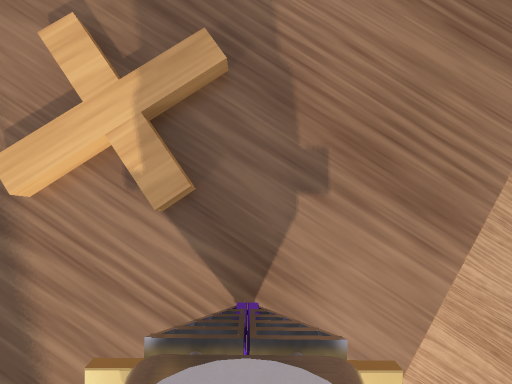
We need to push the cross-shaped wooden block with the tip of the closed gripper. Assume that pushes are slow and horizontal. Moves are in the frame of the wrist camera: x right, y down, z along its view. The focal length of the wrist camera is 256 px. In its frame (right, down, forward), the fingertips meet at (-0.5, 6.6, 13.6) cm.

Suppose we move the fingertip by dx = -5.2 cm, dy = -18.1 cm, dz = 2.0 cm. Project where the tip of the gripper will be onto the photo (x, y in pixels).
(162, 2)

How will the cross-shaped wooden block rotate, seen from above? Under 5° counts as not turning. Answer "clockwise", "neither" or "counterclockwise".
counterclockwise
